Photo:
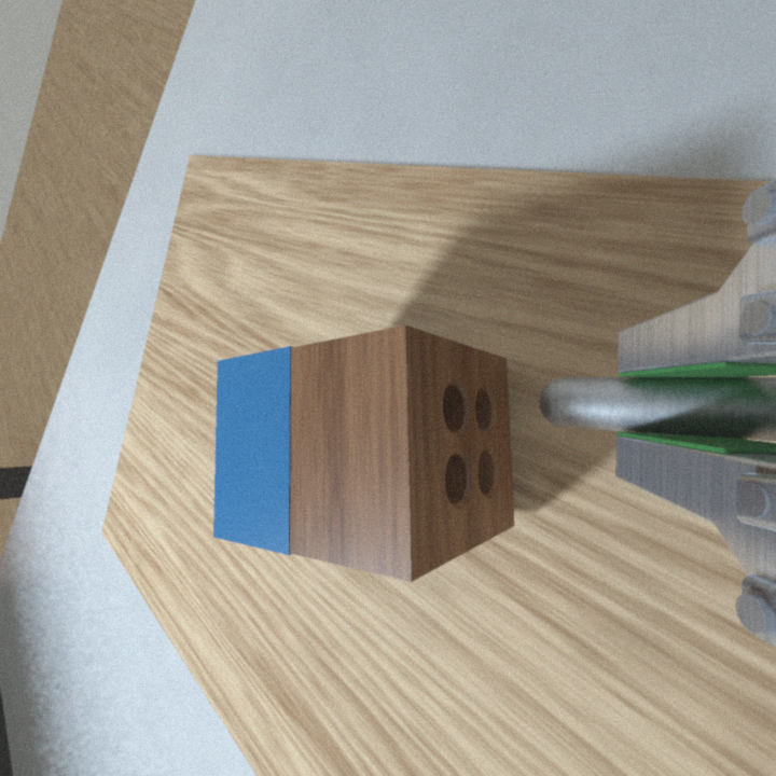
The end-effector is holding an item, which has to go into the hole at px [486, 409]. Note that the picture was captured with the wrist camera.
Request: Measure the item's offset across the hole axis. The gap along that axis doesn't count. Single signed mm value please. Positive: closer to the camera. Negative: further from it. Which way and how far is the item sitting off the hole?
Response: 8.0
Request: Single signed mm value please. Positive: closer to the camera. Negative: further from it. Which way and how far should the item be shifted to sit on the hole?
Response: -8.0
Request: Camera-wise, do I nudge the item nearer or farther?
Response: farther
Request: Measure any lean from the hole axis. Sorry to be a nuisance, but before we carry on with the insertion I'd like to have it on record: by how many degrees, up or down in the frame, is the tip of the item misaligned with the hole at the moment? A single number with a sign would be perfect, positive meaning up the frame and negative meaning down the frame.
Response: +5°
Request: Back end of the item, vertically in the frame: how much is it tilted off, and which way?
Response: 5°, down
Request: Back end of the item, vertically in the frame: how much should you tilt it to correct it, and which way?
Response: 5°, up
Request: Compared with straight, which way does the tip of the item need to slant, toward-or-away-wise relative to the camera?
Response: Away from the camera
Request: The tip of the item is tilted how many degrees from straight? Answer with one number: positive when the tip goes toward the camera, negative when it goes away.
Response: +2°
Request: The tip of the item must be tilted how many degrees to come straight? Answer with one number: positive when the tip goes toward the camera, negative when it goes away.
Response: -2°
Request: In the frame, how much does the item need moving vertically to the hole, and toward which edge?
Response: 1.6 mm, toward the bottom edge
